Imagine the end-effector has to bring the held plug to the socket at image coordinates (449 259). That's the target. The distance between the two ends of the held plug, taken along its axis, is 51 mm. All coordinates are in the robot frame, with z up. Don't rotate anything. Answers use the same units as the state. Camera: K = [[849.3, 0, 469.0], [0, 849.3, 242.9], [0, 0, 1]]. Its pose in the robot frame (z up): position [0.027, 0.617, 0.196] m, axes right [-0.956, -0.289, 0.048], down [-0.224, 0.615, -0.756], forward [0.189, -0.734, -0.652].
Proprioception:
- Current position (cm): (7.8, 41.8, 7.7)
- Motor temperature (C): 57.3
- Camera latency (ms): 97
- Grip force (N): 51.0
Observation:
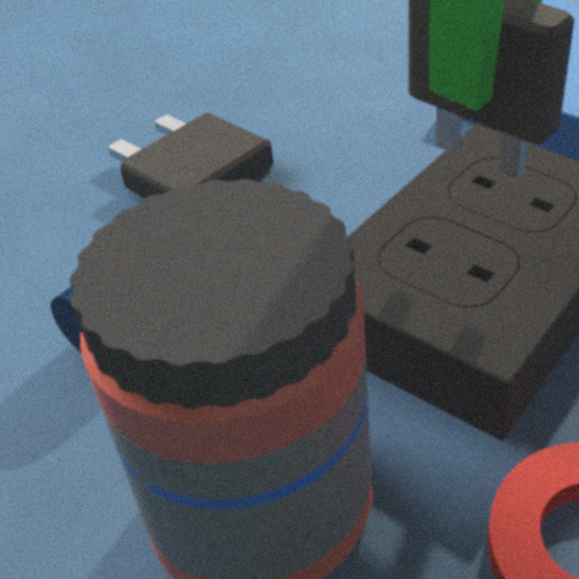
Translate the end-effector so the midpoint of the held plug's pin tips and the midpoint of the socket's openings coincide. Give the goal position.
(8.1, 43.4, 5.1)
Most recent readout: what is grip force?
51.0 N
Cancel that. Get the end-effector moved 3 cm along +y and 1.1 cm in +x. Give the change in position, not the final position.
(1.1, 3.0, 0.0)
